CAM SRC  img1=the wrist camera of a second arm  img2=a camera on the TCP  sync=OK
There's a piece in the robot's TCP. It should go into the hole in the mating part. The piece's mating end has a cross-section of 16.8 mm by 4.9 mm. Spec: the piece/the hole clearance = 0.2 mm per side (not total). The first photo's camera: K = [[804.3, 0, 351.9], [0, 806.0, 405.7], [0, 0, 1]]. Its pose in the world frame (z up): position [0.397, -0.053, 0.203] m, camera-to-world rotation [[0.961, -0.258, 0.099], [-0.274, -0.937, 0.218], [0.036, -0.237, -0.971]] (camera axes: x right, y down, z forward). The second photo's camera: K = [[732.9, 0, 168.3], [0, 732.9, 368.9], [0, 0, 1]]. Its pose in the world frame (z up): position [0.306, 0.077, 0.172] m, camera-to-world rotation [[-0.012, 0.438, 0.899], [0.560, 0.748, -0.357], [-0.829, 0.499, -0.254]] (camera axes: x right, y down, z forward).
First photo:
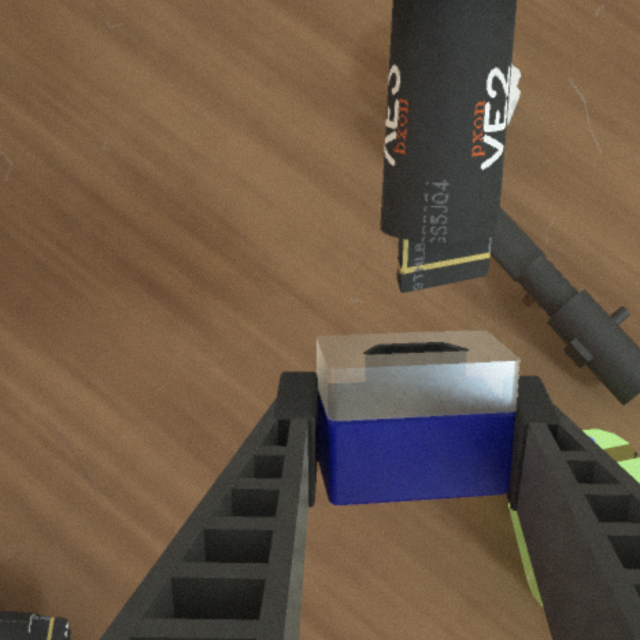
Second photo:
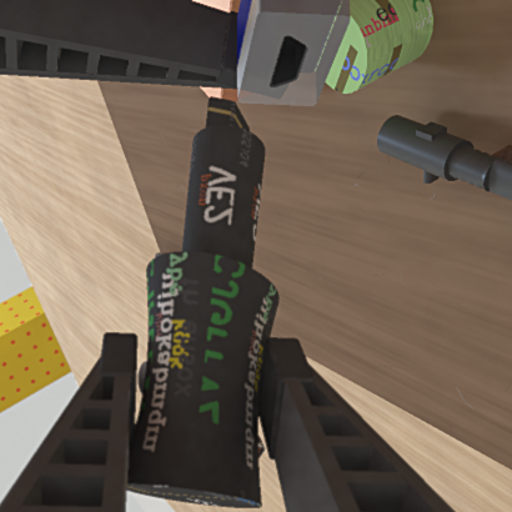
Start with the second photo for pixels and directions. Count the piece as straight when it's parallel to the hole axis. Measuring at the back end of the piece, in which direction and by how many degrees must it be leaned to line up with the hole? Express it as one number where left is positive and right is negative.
-5°

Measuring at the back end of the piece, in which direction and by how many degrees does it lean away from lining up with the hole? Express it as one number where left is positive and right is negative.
+5°

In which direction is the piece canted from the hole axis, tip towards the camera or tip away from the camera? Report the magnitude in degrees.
1° away

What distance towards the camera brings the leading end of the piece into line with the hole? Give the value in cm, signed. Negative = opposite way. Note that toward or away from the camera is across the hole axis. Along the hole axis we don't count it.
-0.22

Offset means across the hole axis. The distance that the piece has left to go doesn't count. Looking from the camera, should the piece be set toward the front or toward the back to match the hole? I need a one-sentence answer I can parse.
It should be set toward the back.

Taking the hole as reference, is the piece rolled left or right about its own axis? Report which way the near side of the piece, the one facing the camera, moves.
left
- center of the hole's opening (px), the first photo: (413,347)
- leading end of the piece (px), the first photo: (435,280)
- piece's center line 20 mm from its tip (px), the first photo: (445,138)
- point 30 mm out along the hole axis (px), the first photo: (419,161)
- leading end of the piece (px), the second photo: (232,116)
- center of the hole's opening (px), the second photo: (289,63)
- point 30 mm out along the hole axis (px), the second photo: (292,185)
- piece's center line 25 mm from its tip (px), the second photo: (221,221)
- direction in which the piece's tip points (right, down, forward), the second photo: [0.11, -0.96, 0.24]
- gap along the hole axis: 1.40 cm
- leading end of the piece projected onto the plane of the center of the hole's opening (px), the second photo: (232,60)
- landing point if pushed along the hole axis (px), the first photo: (432,371)

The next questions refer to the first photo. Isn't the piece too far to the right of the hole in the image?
Yes

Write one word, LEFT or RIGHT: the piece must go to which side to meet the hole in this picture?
LEFT
